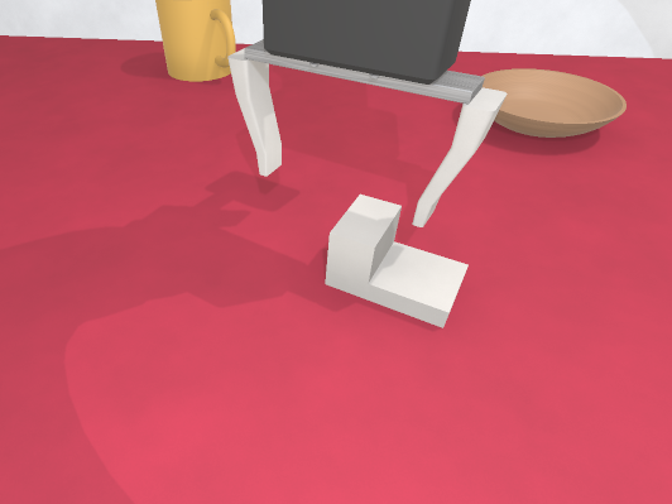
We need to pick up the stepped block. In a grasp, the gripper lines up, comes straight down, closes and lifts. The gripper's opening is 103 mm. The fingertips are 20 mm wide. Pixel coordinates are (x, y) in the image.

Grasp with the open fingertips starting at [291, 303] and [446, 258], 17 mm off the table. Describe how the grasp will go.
It slips out as the fingers close.
